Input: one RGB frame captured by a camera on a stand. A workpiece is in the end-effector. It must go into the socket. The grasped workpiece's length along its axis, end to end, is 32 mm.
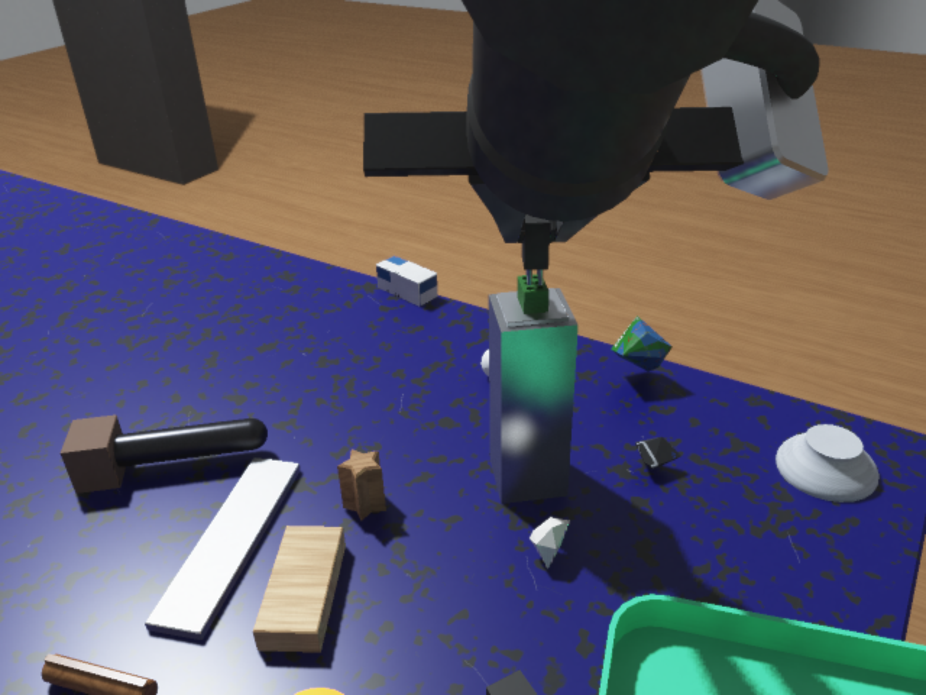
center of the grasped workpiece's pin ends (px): [534, 279]
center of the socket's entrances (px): [533, 282]
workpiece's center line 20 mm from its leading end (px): [535, 240]
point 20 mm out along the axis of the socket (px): [533, 244]
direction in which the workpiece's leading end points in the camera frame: [0.03, 0.84, 0.54]
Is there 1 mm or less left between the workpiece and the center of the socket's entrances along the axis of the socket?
no
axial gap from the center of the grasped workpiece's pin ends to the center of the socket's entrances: 3.4 mm
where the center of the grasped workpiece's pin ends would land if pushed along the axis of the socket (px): [534, 285]
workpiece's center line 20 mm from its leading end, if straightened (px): [535, 240]
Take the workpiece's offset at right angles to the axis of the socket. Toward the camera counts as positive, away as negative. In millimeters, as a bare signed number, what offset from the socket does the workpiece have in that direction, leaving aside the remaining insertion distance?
2.9
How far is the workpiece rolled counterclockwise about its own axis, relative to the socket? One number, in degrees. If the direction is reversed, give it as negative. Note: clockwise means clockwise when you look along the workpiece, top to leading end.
-7
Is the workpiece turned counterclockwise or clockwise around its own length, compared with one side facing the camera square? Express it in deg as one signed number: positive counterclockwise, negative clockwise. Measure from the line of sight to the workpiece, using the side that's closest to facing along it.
+6
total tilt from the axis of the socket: 0 deg
